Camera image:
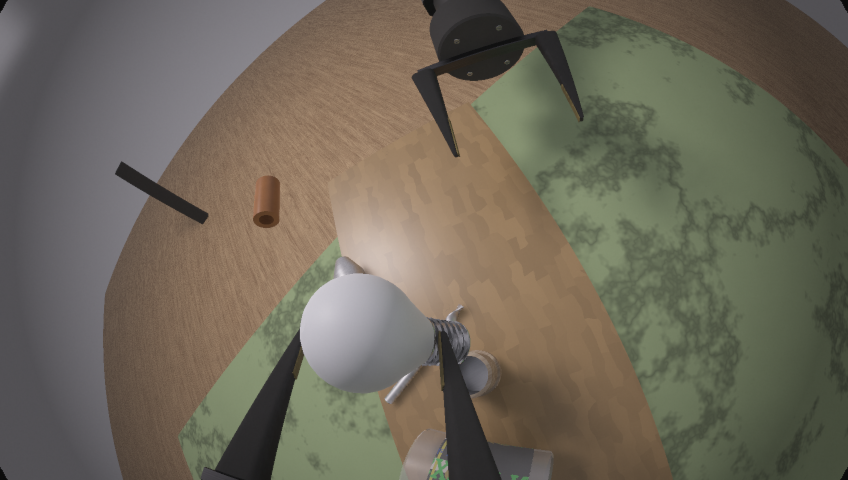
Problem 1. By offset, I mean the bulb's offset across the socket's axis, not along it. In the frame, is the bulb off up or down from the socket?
up

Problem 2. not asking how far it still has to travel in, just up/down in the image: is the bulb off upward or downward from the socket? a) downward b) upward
b

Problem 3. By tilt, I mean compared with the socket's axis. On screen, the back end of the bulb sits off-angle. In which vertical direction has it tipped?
Up

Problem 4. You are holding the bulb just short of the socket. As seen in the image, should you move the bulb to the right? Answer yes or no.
No

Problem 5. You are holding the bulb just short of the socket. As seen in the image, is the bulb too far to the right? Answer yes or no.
Yes

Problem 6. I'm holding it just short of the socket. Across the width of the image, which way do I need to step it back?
To the left.

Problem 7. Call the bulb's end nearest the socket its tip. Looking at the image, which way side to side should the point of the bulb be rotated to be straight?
Left
